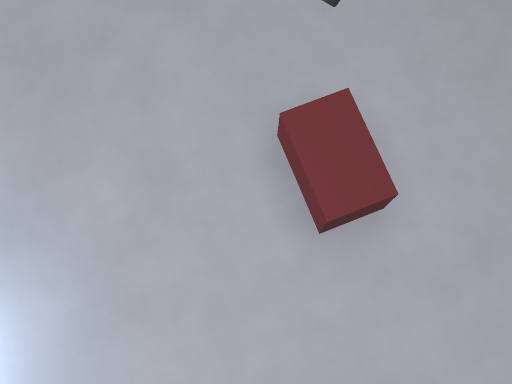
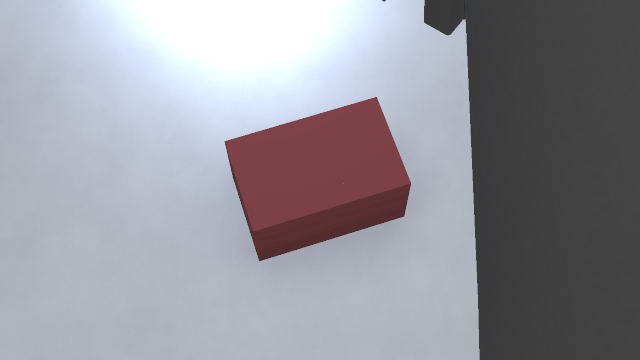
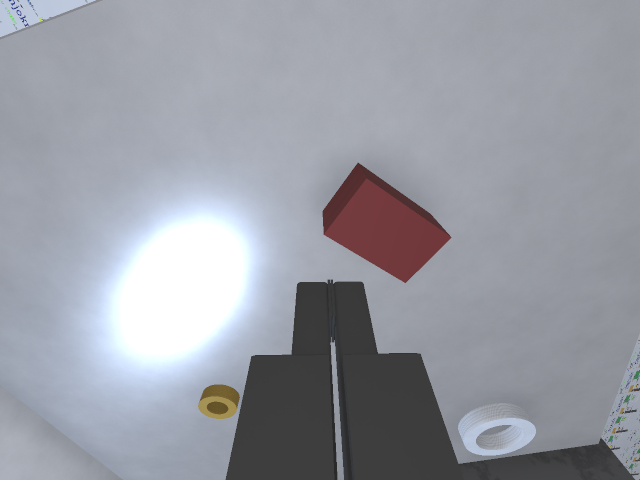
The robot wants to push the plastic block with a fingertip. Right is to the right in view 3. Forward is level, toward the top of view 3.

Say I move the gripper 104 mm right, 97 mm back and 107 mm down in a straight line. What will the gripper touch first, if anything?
Nothing
